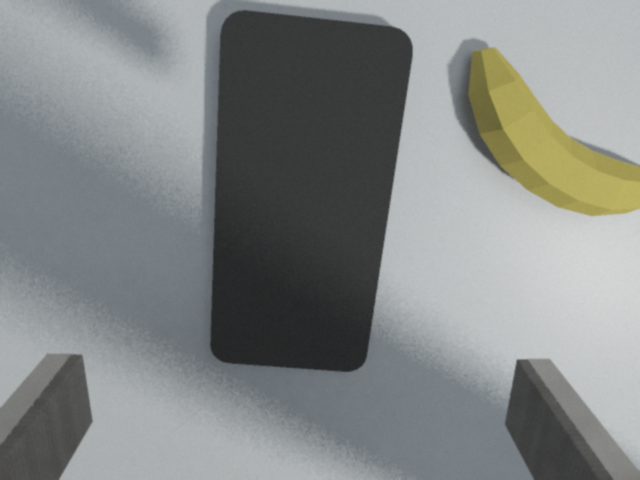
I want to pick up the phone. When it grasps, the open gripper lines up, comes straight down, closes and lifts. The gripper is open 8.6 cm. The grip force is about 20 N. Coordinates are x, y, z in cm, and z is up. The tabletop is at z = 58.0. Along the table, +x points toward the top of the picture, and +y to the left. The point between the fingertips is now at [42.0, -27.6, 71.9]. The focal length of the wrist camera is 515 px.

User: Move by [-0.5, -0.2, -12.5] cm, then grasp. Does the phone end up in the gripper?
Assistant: No.

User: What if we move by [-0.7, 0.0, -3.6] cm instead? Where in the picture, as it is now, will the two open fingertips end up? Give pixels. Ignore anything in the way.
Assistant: [145, 329] and [458, 333]
